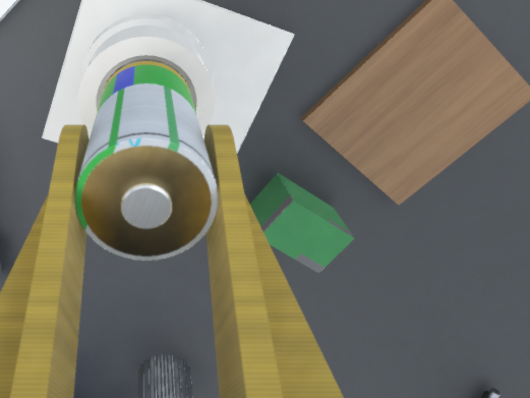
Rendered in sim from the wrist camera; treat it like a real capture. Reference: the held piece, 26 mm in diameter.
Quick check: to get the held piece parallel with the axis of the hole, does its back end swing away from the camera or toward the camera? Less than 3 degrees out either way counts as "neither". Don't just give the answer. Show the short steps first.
If it were straight, the held piece would be seen about 21° from end-on
It's seen about 21° from end-on
Its back end leans 21 - 21 = 0°
So: neither
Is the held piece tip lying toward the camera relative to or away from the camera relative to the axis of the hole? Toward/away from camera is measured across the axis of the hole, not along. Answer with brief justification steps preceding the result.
Tip at (146,104), hole at (146,104)
Gap along the axis ≈ 2.9 mm
Pushed straight in, it lands at (146,101)
Its miss has a component of 3.4 px toward the camera
Scale that way ≈ 3.19 px/mm
Offset = 3.4 / 3.19 = 1.1 mm
So: toward
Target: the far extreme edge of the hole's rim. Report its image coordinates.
(146,144)
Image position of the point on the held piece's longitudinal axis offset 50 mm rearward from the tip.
(146,204)
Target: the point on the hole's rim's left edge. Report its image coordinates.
(101,104)
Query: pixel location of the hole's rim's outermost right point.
(191,104)
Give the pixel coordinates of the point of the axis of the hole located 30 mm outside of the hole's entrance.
(146,151)
